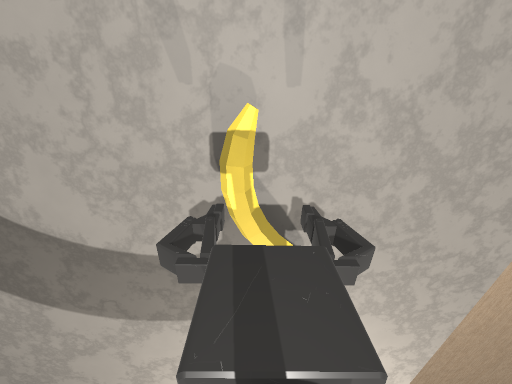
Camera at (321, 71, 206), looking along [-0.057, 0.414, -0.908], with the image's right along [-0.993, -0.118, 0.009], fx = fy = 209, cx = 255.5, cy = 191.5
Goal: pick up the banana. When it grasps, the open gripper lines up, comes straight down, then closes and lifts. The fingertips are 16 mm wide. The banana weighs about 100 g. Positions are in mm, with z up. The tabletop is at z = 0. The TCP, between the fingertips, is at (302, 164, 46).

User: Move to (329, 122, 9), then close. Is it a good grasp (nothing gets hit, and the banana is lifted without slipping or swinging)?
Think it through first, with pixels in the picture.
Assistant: Open fingertips: (203, 151) and (274, 153)
Their height above the table: 9 mm
Way in: clear.
The fingers overlap it by 18 mm from their tips.
Width at the pads: 32 mm
Once gripped, the pads press on it head-on.
Weight: about 100 g
Center of mass: (253, 206), 56 mm horizontally from the middle of where it's gripped
The pads can hold that.
Answer: Yes
